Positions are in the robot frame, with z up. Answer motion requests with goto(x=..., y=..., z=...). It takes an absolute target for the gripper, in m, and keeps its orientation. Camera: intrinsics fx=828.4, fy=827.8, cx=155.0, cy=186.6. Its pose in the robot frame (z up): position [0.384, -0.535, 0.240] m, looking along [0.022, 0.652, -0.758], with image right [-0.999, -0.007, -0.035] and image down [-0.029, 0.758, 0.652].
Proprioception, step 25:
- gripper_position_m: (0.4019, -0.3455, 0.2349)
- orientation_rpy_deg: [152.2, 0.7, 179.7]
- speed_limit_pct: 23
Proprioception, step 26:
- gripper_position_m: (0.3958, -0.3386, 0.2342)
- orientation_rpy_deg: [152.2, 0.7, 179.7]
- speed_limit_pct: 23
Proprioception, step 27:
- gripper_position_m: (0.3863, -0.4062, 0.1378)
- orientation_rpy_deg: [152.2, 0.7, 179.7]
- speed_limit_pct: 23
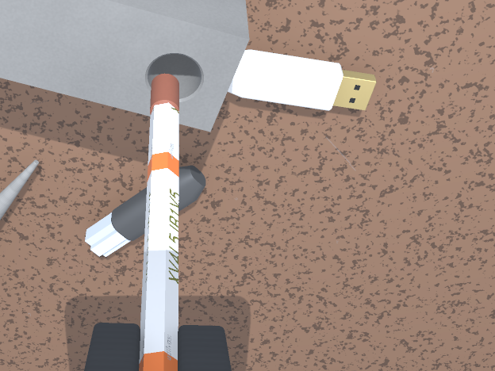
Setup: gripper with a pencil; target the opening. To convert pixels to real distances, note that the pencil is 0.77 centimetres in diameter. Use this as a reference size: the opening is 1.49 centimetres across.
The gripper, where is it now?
(0.3863, -0.4062, 0.1378)
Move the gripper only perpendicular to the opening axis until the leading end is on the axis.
goto(x=0.3838, y=-0.4066, z=0.1378)
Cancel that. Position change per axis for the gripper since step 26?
(-0.0095, -0.0676, -0.0964)
